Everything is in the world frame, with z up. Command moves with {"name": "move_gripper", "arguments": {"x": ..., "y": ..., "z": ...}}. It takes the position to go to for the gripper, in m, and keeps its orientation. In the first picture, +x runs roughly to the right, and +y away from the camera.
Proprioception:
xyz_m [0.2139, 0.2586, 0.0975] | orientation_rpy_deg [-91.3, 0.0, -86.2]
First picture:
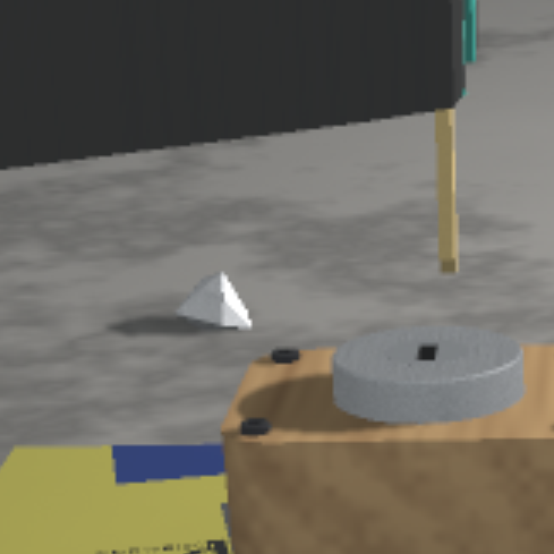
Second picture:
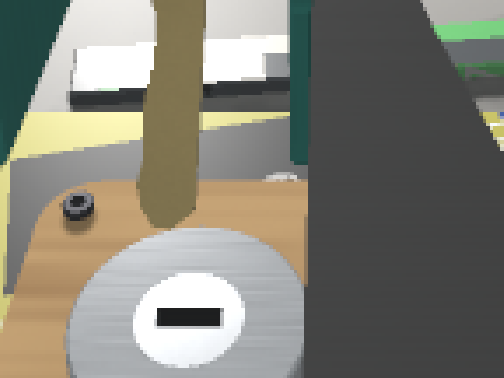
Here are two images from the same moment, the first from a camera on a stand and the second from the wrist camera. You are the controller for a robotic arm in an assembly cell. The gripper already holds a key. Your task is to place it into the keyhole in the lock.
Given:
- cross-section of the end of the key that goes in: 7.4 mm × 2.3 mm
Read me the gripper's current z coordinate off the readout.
0.0975

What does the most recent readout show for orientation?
[-91.3, 0.0, -86.2]

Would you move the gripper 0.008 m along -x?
{"name": "move_gripper", "arguments": {"x": 0.2059, "y": 0.2586, "z": 0.0975}}
